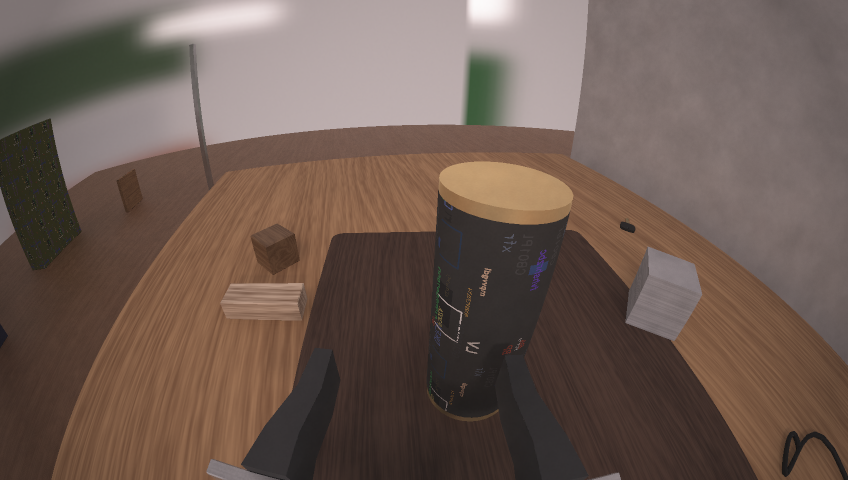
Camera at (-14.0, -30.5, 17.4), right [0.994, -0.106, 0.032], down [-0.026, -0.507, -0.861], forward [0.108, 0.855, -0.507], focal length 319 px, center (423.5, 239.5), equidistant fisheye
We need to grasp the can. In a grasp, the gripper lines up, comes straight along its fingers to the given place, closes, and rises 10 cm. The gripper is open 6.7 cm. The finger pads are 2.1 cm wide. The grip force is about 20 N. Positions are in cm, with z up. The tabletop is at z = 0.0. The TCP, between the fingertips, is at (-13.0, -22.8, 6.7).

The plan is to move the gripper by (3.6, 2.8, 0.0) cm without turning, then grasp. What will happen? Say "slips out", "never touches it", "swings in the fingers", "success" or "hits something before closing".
success
